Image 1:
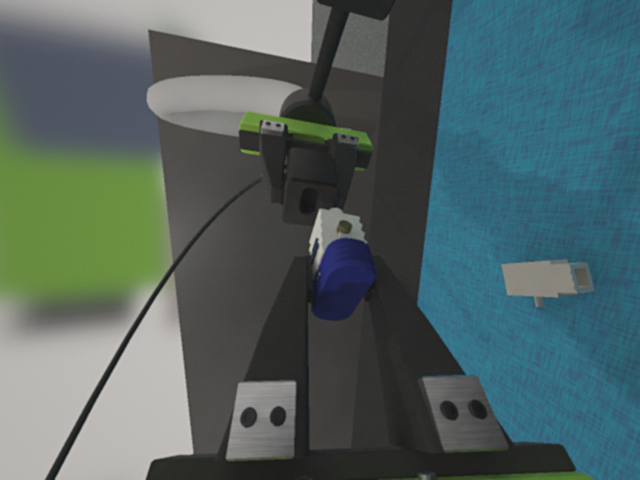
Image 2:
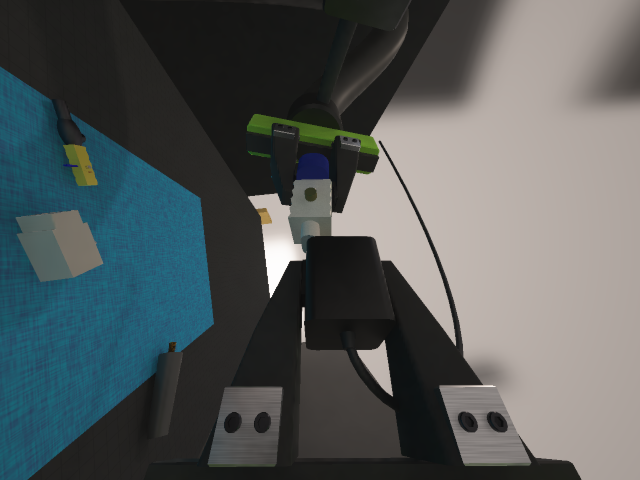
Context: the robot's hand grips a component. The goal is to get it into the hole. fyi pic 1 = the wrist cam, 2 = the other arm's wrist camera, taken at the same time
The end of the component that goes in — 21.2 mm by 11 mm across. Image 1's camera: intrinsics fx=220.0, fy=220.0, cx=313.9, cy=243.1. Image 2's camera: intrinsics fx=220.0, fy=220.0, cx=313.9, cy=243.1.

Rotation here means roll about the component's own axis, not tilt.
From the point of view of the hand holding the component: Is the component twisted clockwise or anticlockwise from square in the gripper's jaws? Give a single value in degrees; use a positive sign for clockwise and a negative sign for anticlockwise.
14

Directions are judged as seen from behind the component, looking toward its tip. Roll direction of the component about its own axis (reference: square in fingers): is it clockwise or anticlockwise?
clockwise
